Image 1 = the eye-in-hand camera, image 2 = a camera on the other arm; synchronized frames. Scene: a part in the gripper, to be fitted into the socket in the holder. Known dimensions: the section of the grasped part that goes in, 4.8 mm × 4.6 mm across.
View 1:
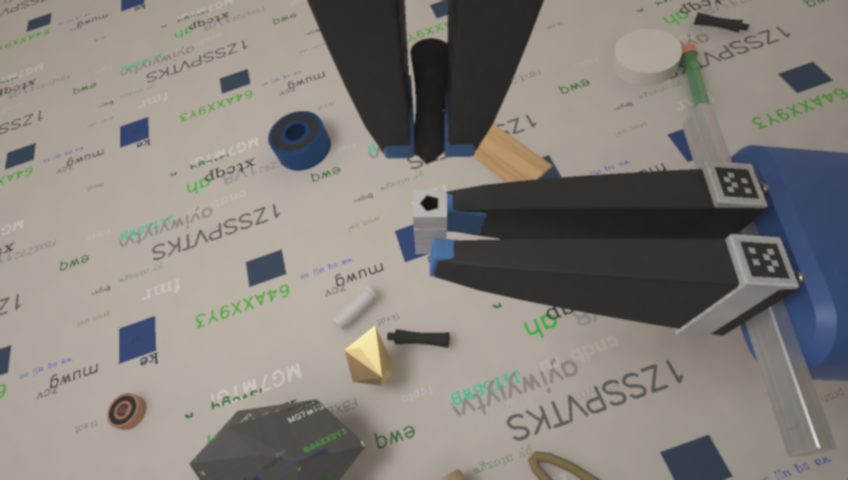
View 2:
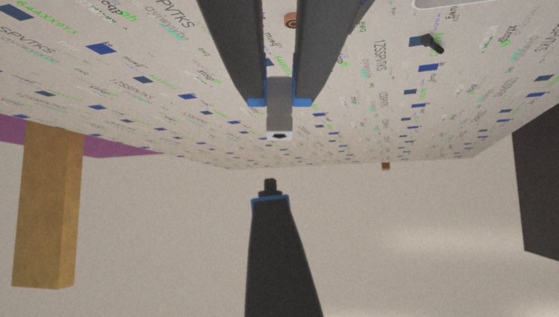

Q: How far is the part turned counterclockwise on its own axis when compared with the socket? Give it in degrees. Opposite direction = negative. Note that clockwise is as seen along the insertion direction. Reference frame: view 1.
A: 5
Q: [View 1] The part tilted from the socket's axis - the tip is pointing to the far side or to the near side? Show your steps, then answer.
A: If it were straight, the part would be seen about 40° from end-on
It's seen about 38° from end-on
Its rear end leans 40 - 38 = 2° to the near side, so its tip points to the far side
Final answer: Far side
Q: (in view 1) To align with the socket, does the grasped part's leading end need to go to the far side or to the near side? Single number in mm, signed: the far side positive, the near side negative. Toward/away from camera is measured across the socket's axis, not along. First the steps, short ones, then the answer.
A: View 1: tip at (428, 157), socket at (430, 203)
View 2: tip at (269, 179), socket at (279, 136)
Let g be the gap along the axis, d the offset away from view 1's camera, and s the offset to the right in view 1
s ≈ -0.3 mm
In view 1 it looks 12.7 mm out along the axis: 0.57 g + 0.82 d = 12.7
In view 2 it looks 16.2 mm out along the axis: 0.94 g + 0.01 d - 0.35 s = 16.2
Solving: g = 17.1 mm, d = 3.6 mm
Final answer: -3.6
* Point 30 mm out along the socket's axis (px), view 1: (428, 135)
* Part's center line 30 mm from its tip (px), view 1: (430, 76)
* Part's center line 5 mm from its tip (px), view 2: (270, 192)
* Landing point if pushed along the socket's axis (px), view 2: (270, 136)
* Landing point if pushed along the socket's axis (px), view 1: (428, 193)
